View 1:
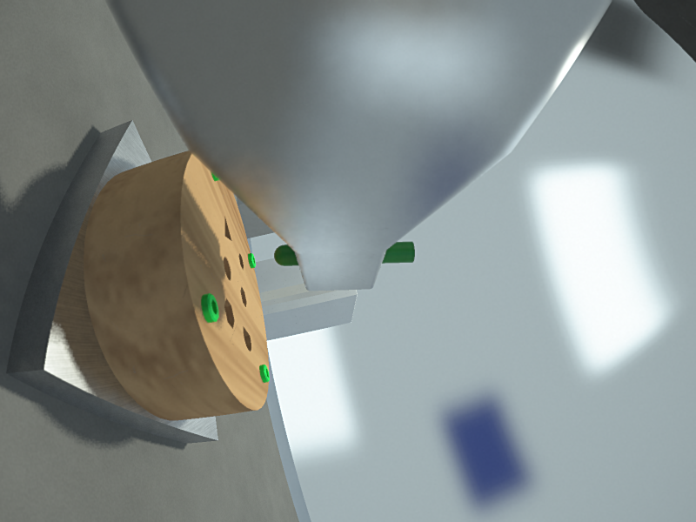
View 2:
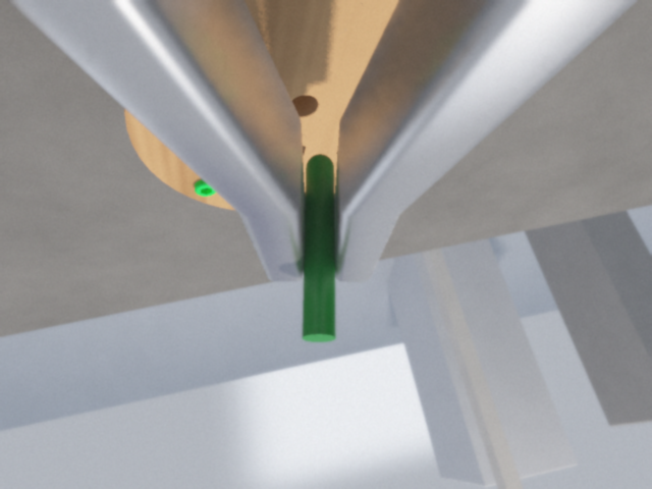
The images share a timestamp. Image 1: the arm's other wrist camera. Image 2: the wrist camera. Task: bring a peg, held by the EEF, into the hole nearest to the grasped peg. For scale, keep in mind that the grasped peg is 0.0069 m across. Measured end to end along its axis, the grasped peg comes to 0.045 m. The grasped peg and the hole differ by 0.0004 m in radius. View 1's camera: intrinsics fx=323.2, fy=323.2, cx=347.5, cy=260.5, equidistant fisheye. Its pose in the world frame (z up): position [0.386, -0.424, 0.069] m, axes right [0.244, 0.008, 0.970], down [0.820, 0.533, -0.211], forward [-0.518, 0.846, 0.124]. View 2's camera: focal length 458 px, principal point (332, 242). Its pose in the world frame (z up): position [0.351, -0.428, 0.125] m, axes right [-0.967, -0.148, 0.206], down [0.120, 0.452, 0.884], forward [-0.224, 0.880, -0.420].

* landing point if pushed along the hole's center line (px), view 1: (228, 266)
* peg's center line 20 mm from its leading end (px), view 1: (336, 253)
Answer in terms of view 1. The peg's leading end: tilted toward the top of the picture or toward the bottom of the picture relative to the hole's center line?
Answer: up
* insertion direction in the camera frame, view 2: [-0.21, -0.88, 0.42]
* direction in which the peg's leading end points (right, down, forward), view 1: [-1.00, 0.03, -0.04]
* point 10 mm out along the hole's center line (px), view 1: (257, 261)
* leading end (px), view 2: (320, 156)
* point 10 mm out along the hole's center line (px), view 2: (310, 137)
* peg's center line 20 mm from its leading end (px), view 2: (319, 230)
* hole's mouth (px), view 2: (303, 106)
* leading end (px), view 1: (274, 255)
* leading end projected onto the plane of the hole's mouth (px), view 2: (308, 107)
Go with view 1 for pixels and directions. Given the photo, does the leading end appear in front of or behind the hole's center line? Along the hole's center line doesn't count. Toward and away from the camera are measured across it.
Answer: behind
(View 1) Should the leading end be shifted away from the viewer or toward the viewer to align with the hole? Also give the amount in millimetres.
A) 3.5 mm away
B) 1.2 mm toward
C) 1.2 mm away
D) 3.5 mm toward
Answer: B
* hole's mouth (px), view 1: (227, 268)
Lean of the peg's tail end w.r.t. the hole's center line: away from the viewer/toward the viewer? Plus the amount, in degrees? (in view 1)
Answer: toward, 5.2 deg
